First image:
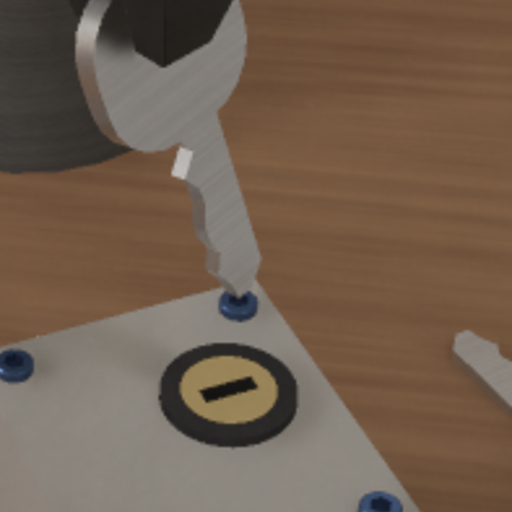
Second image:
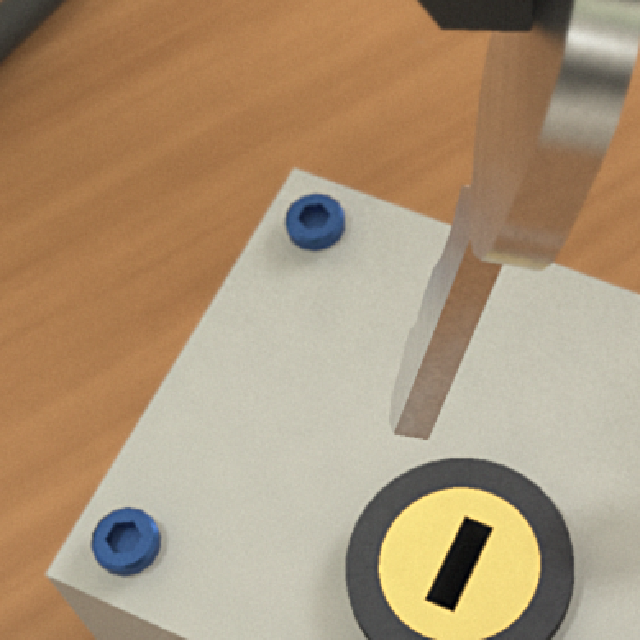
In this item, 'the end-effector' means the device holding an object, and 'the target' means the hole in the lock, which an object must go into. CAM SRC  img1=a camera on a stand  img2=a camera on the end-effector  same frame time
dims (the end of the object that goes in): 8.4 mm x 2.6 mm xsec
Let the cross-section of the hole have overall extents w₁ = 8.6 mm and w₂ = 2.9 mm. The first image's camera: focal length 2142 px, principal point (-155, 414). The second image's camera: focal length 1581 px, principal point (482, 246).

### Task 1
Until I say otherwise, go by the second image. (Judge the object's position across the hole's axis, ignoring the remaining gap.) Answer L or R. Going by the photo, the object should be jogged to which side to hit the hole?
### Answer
R

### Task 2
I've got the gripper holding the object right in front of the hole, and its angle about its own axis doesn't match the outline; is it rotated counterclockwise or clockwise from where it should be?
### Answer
It's rotated 20.9° counterclockwise from where it should be.

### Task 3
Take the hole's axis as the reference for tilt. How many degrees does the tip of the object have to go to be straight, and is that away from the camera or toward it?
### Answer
5.4°, away from the camera

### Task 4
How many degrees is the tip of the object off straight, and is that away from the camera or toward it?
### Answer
5.4°, toward the camera

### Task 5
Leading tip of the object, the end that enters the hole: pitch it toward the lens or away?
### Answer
Away

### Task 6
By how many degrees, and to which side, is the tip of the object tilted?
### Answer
17.4° to the left

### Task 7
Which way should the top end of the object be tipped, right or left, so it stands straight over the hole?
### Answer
It should be tipped left.

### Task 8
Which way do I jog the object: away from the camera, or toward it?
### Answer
toward
